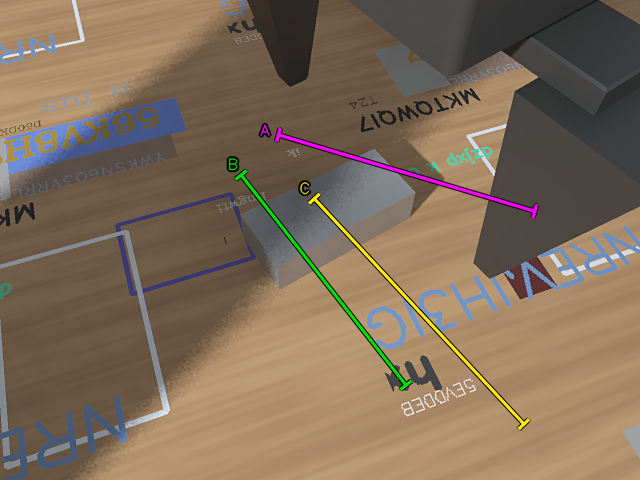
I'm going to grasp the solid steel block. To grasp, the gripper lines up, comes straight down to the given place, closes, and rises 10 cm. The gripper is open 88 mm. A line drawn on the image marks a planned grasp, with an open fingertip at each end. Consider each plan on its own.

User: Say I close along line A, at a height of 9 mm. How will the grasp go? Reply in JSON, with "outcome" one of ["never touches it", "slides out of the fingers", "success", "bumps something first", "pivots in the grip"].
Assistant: {"outcome": "slides out of the fingers"}

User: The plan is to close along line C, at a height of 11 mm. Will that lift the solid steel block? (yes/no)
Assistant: no
